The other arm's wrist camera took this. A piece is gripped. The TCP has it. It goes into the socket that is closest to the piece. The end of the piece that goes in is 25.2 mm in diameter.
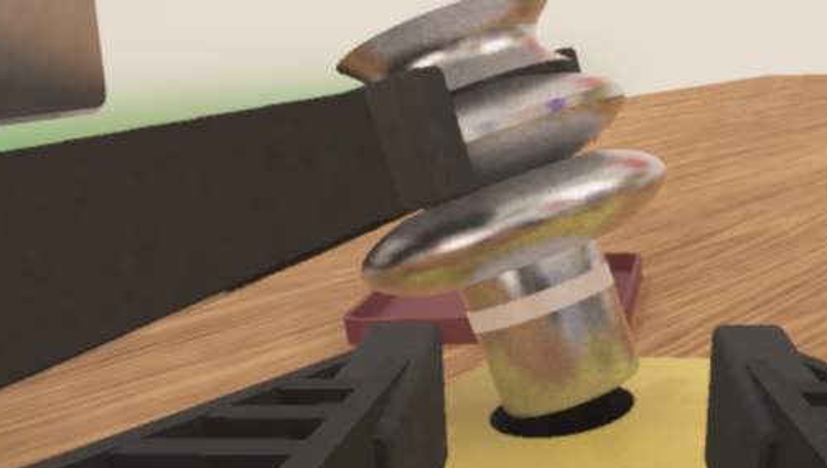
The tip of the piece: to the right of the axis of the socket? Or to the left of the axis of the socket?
Right
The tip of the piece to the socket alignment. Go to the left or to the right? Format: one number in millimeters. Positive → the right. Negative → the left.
-2.6
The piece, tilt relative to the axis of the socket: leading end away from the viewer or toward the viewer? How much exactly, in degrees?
7.9 degrees toward
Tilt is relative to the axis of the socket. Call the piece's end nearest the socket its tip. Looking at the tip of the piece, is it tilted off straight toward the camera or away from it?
Toward
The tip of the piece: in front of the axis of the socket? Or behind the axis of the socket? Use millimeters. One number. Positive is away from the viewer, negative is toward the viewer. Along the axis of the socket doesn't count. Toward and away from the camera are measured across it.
-1.9
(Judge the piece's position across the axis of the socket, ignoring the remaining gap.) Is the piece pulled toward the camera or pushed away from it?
pulled
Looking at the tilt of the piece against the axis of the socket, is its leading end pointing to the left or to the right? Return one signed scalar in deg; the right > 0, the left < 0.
11.3
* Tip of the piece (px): [574, 390]
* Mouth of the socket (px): [561, 408]
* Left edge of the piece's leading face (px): [509, 412]
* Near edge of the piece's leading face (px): [574, 405]
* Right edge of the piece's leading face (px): [638, 367]
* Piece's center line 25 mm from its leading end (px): [524, 253]
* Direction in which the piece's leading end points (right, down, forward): [0.33, 0.92, 0.20]
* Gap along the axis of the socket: 3.8 mm
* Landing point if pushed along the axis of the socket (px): [576, 410]
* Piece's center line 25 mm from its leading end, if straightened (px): [553, 248]
